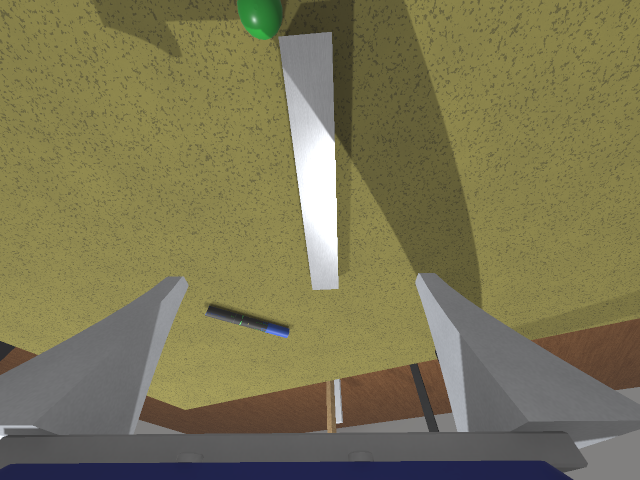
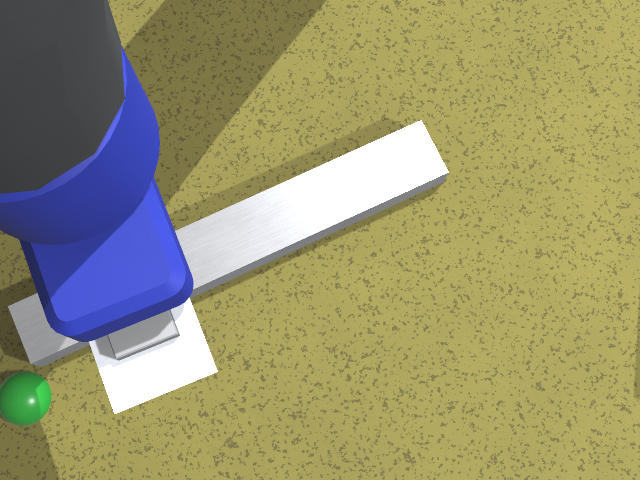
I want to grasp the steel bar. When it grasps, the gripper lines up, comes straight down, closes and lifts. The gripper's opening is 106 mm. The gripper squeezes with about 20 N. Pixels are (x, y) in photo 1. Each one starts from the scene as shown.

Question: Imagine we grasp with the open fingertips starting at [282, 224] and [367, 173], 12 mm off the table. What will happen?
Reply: It slips out of the fingers as they lift.

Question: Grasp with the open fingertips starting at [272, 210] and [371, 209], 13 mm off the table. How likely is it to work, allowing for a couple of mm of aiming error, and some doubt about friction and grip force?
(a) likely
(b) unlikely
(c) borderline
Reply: c

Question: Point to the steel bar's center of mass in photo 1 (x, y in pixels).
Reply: [318, 201]
